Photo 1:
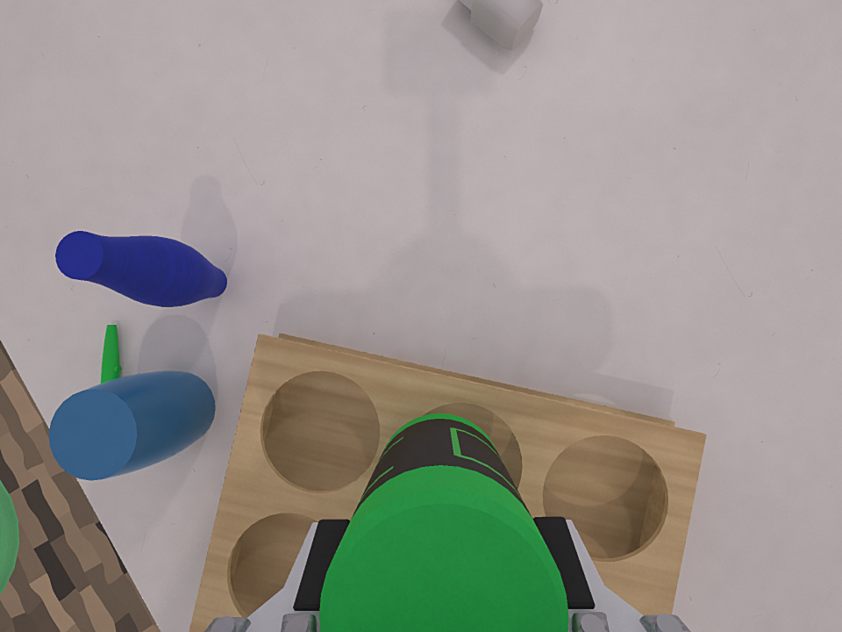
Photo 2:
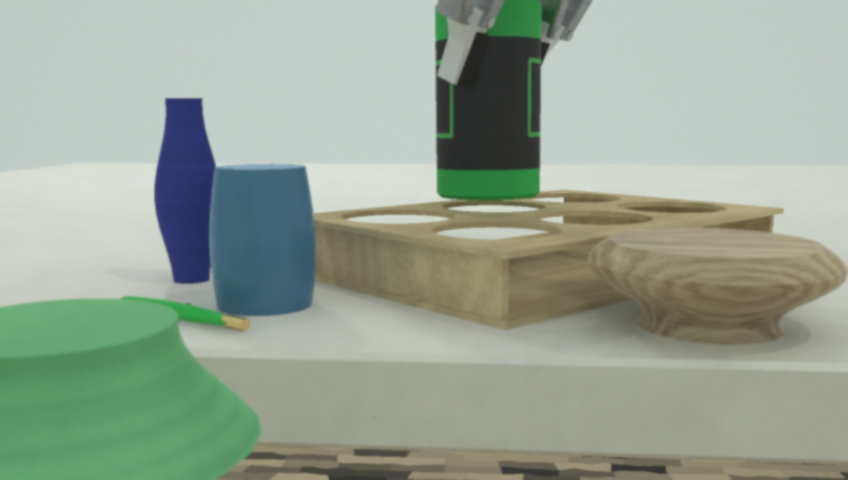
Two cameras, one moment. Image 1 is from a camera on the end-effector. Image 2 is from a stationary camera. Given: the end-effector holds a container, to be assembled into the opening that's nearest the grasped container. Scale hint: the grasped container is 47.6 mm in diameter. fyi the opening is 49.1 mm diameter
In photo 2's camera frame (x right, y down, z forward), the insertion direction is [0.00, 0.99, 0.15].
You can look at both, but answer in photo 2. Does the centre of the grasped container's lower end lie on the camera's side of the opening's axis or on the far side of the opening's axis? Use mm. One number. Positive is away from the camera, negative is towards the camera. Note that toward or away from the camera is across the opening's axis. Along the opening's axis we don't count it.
-8

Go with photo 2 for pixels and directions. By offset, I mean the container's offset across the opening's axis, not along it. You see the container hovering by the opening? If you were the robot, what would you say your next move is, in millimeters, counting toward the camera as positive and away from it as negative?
-8 mm

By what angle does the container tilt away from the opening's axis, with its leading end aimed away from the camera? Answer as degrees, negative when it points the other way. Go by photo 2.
-0.9

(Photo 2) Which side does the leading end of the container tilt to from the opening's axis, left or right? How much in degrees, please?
Right, 0.6°
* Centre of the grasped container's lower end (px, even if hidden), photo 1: (440, 474)
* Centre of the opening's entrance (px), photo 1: (460, 464)
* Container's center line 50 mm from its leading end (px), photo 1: (441, 532)
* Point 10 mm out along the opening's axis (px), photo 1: (461, 472)
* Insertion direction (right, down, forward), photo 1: [0.03, 0.04, 1.00]
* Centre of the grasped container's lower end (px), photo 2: (488, 196)
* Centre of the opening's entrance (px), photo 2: (493, 205)
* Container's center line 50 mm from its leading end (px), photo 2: (487, 86)
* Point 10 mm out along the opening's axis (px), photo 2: (493, 184)
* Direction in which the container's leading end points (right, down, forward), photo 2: [0.01, 0.99, 0.14]
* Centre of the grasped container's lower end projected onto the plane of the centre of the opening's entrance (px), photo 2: (487, 207)
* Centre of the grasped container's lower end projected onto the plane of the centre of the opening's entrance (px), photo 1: (440, 469)

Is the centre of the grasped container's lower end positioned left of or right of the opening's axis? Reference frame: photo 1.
Left
